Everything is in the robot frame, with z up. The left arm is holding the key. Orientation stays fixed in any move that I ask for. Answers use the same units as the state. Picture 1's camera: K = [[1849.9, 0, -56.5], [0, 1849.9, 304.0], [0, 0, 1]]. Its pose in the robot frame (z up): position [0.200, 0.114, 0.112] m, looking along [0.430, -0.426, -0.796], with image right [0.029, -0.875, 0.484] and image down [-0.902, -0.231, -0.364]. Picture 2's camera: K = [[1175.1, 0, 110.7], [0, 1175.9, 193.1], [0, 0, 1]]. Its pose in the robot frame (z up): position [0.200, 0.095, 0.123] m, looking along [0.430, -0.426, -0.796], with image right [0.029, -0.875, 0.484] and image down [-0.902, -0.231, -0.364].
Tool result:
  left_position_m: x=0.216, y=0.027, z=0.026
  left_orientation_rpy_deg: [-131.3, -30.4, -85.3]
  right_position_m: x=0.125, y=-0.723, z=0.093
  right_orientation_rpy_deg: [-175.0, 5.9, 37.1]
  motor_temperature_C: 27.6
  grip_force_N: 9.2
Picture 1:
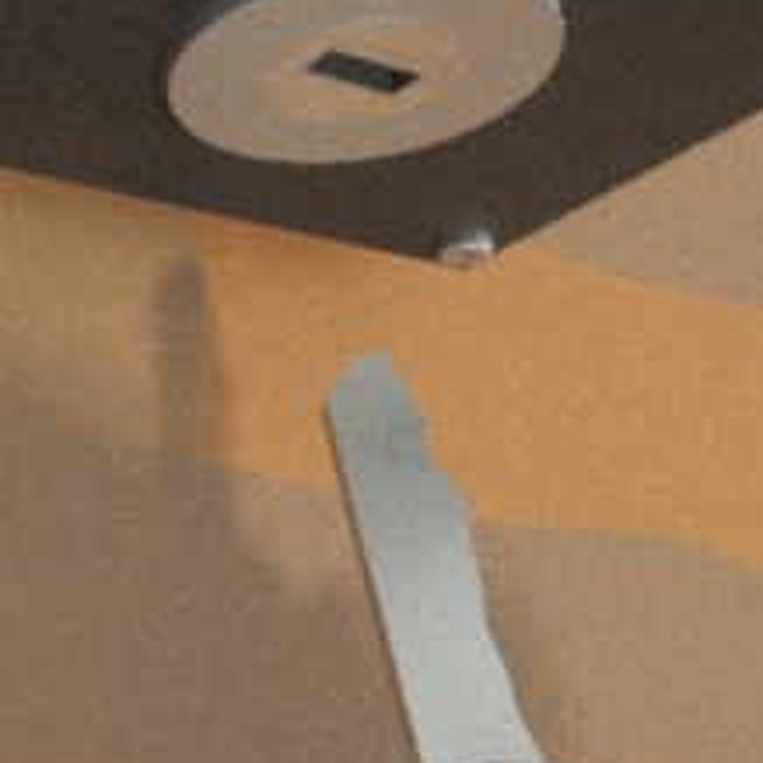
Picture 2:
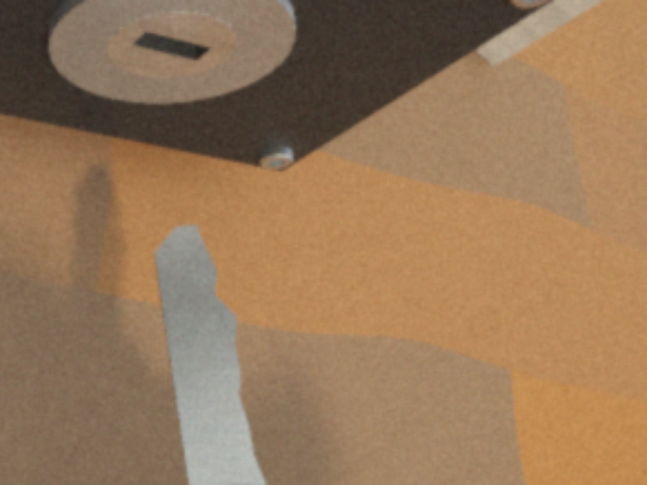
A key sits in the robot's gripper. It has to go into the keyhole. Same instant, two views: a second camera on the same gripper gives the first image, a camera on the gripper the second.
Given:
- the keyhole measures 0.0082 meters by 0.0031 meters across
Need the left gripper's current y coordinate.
0.027 m
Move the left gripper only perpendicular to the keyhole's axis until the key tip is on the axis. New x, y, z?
x=0.215, y=0.035, z=0.038
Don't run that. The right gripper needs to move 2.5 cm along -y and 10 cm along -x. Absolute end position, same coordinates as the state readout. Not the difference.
x=0.025, y=-0.748, z=0.093
